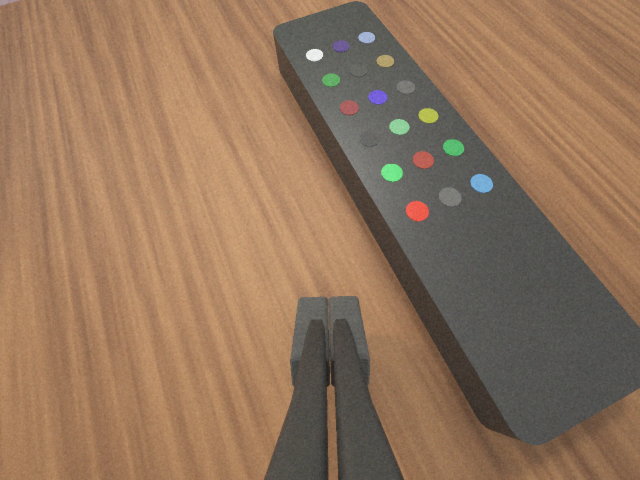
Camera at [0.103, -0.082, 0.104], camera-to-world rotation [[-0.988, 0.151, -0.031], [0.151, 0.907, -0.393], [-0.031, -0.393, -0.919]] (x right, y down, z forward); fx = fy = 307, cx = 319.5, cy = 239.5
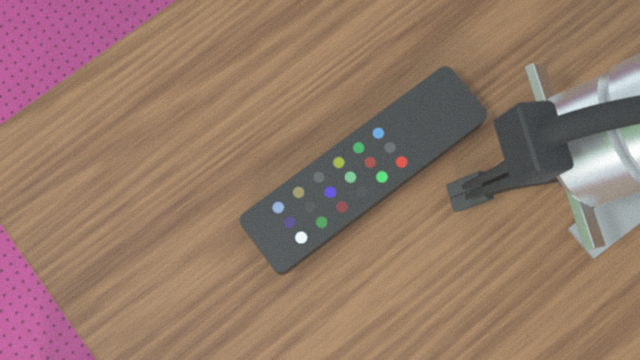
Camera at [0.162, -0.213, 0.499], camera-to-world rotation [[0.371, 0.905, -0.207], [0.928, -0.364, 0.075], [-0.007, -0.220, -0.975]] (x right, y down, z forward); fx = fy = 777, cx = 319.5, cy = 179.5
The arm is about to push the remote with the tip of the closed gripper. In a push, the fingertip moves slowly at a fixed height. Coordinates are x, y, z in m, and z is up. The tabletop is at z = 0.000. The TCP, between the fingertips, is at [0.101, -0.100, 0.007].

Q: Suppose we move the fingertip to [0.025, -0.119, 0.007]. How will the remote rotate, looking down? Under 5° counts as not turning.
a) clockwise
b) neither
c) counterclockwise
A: c
